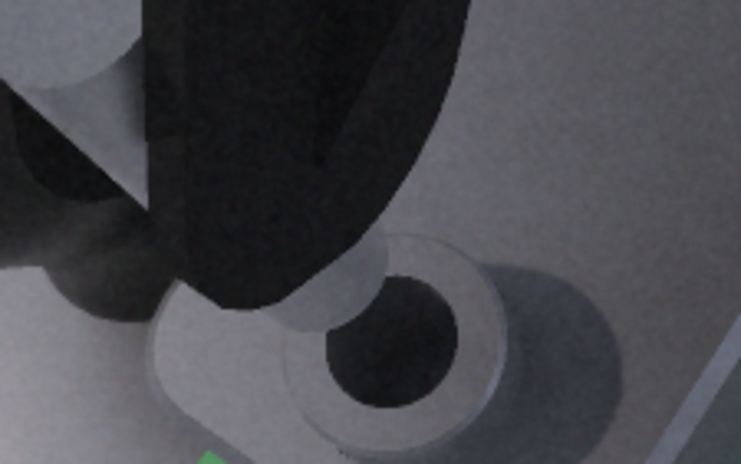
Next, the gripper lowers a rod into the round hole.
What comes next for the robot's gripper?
It's lined up and straight, so guide it straight in.
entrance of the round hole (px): (390, 341)
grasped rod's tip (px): (316, 259)
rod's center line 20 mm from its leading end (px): (191, 126)
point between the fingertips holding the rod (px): (221, 210)
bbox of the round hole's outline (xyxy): [325, 276, 457, 408]
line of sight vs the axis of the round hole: 23°
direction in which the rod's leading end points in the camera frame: [0.31, 0.39, 0.87]
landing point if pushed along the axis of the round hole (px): (392, 340)
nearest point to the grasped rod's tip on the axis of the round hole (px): (315, 260)
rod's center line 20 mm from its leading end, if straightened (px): (191, 126)
